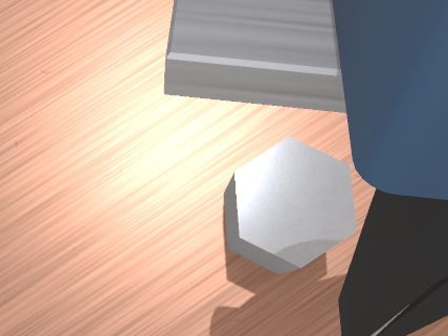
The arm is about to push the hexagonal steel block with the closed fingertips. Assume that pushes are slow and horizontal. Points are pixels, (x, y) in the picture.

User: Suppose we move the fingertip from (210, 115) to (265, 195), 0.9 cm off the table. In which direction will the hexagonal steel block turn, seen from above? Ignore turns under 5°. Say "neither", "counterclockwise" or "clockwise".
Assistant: neither

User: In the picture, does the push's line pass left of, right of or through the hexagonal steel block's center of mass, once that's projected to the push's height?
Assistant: Through it

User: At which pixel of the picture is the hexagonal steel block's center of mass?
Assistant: (283, 210)
